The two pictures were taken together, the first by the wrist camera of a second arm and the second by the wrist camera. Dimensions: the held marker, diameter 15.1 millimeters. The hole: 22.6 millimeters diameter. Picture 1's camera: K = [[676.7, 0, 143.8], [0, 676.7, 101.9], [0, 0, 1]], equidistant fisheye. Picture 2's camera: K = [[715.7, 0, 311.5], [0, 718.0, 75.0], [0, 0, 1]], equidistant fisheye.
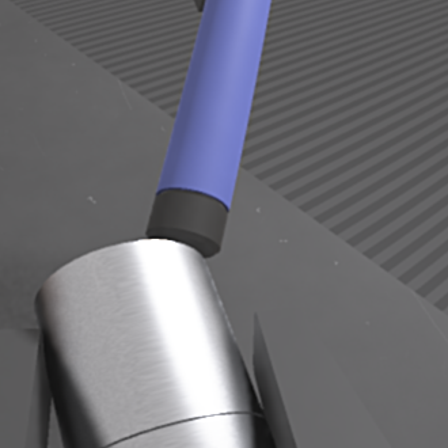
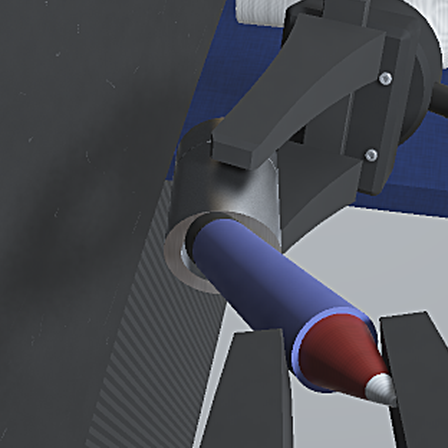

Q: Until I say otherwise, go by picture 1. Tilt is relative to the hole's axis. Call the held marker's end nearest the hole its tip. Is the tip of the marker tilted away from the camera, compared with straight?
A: Yes
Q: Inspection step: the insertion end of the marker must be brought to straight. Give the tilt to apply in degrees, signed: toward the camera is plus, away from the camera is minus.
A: 13°
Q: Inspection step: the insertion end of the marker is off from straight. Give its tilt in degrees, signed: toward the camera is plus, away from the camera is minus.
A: -13°
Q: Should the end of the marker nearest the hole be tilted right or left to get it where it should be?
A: right
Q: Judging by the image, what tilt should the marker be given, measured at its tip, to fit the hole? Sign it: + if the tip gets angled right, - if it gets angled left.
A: 31°
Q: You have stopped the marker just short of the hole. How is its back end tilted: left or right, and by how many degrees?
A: Right, 31°
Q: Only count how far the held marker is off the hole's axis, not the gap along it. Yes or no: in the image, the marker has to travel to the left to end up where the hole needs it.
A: Yes
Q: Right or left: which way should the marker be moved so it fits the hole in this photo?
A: left
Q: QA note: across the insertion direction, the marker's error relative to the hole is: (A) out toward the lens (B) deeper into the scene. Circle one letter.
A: B
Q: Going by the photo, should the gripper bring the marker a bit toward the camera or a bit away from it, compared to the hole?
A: A bit toward the camera, 5.0 mm.
